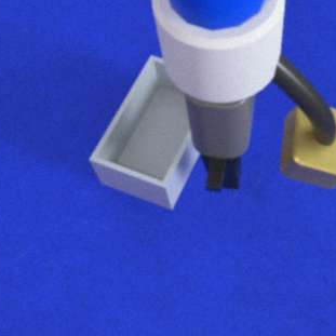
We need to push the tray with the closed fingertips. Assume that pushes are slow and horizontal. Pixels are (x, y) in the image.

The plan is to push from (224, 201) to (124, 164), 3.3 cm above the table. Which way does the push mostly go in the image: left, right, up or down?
left

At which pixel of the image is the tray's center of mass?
(162, 133)

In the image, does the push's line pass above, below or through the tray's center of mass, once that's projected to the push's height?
Below it

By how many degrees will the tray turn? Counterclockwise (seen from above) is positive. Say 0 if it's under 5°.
-36
